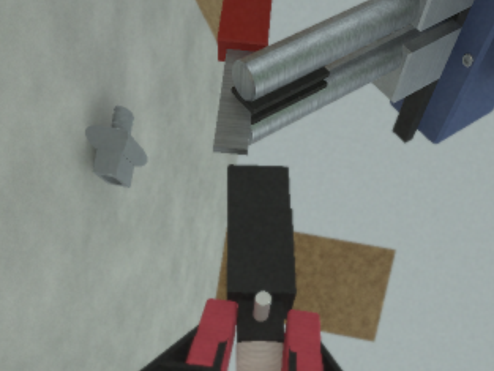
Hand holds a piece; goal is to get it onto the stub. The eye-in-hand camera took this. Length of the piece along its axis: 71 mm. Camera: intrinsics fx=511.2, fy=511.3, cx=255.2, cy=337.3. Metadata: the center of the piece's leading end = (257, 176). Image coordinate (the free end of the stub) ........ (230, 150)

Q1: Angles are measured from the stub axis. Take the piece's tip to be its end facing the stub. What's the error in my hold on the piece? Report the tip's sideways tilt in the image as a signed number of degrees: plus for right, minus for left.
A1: -5°
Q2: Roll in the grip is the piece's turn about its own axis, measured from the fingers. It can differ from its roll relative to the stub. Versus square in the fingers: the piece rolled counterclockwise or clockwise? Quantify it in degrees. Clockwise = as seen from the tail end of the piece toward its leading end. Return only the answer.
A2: clockwise, 1 deg
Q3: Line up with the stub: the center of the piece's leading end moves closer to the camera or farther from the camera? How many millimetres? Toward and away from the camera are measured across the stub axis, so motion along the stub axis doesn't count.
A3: closer, 8 mm
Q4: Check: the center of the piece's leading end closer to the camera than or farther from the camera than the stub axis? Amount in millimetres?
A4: farther, 8 mm
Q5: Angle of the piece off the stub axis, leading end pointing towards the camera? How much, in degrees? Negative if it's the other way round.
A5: 0
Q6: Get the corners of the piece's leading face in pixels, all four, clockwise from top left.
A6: (227, 163), (289, 165), (285, 188), (227, 186)
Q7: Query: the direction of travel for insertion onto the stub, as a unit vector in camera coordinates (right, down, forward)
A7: [0.07, -0.91, 0.40]
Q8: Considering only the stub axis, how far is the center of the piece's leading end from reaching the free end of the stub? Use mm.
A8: 1 mm
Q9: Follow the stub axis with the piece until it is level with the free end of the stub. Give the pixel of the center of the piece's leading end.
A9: (257, 173)
